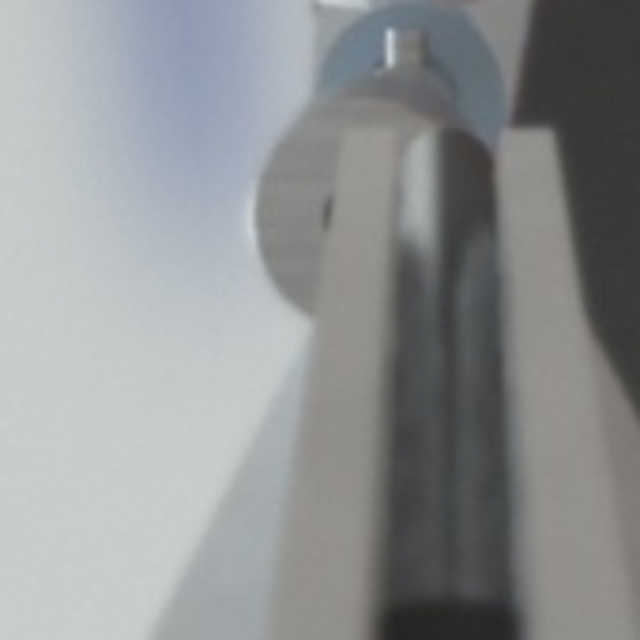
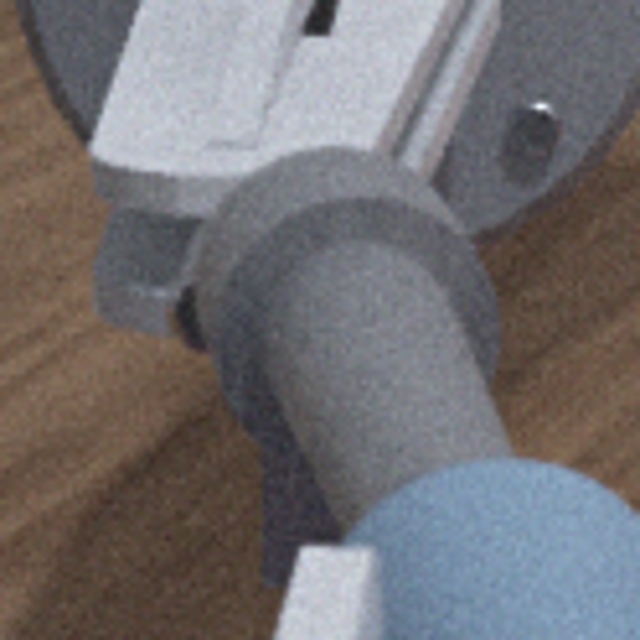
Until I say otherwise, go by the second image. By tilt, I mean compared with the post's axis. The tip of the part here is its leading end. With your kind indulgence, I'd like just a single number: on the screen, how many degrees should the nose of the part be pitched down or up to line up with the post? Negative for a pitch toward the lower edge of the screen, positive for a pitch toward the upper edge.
-2°
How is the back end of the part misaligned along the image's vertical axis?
Tilted down
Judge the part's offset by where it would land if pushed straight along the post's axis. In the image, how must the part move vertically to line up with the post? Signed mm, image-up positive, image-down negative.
-5 mm
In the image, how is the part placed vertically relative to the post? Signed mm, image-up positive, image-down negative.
+5 mm
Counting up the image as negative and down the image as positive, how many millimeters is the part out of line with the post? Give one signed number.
-5 mm
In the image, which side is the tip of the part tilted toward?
Left
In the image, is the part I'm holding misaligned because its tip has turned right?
No
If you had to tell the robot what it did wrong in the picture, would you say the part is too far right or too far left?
I'd say it's too far right.
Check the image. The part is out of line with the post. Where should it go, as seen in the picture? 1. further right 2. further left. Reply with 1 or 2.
2
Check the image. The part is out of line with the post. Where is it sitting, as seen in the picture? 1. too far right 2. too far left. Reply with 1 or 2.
1
